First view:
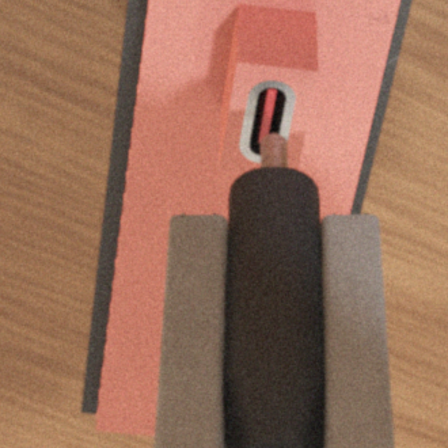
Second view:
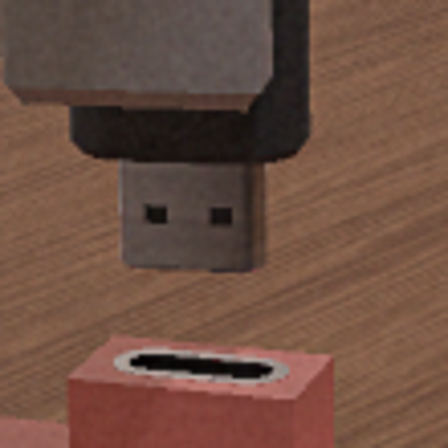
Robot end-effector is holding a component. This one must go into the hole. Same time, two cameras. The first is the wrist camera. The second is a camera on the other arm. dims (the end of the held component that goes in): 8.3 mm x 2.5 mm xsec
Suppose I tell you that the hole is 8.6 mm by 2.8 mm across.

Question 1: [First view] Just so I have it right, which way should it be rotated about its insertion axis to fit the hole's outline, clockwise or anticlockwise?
Clockwise
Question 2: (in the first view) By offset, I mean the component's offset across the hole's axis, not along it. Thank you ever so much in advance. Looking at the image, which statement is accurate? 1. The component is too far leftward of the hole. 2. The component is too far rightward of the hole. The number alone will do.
2
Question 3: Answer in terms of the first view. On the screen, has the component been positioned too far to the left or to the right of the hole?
It has been positioned too far to the right.
